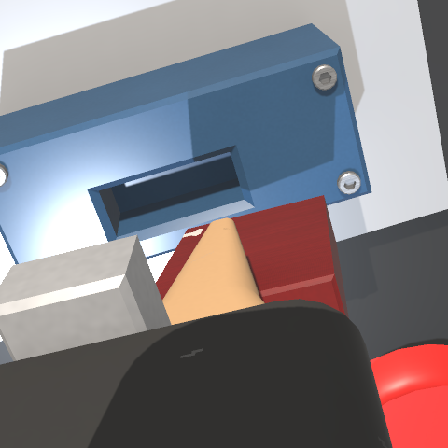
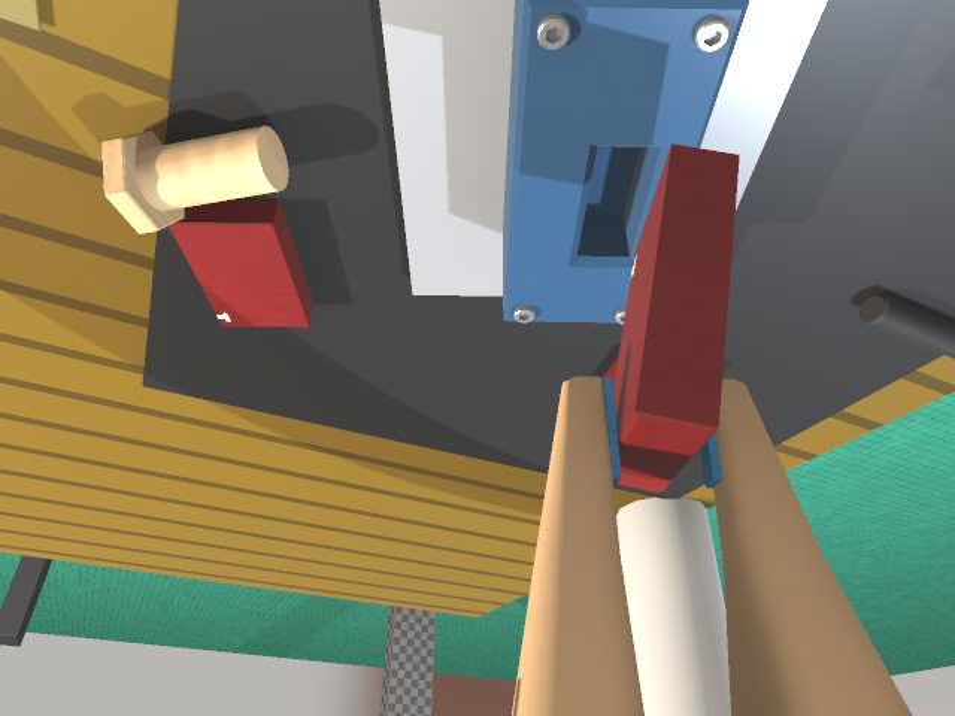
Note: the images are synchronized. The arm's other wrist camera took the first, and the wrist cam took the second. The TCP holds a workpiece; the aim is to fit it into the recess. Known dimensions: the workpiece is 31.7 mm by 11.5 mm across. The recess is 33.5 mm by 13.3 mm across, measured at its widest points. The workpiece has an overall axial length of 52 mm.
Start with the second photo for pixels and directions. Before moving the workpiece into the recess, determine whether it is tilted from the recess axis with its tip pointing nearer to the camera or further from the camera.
nearer
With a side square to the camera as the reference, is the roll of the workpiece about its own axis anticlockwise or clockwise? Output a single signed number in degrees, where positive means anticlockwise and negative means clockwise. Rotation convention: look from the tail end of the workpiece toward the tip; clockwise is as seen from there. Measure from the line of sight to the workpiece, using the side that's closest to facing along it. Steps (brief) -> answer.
Across its tip, its midline runs from (655, 202) to (708, 211)
Square to the camera, that would run from (654, 205) to (709, 208)
So it's rolled about 10° clockwise
=> -10
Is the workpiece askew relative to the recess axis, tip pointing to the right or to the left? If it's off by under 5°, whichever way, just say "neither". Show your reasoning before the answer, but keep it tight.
Tip at (681, 206)
50 mm back along its center line: (651, 448)
If it were straight, that would be at (734, 439)
The difference has a component of 82.6 px to the left
At about 6.74 px/mm, that's 82.6 / 6.74 = 12.3 mm
Its tail end leans asin(12.3 / 50) = 14° that way, so its tip points to the right
=> right
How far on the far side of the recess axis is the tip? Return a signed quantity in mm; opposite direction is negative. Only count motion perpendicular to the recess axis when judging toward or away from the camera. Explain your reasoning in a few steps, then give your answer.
The second photo: tip at (681, 206), recess at (616, 212)
The first photo: tip at (261, 235), recess at (172, 198)
Let g be the gap along the axis, d the offset away from the second photo's camera, and s the offset to the right in the second photo
s ≈ 13.2 mm
In the second photo it looks 1.2 mm out along the axis: 0.7 g + 0.71 d - 0.04 s = 1.2
In the first photo it looks 19.8 mm across the axis (right is positive): -0.81 d + 0.59 s = 19.8
Solving: g = 17.5 mm, d = -14.8 mm
=> -14.8
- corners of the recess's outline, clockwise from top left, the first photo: (97, 194), (230, 154), (245, 202), (116, 240)
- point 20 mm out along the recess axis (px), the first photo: (173, 234)
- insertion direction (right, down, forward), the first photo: [-0.10, -0.37, 0.92]
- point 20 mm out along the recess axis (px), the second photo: (625, 278)
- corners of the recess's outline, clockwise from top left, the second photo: (598, 152), (662, 153), (630, 262), (577, 261)
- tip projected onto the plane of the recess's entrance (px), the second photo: (667, 146)
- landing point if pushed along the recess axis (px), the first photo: (252, 203)
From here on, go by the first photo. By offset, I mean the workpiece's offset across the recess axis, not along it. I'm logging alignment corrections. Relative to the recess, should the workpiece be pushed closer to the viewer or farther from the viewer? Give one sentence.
It should be pushed closer to the viewer.
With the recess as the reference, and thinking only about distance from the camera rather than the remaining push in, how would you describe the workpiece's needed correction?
Closer to the camera
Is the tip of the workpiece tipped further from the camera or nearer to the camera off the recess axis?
further
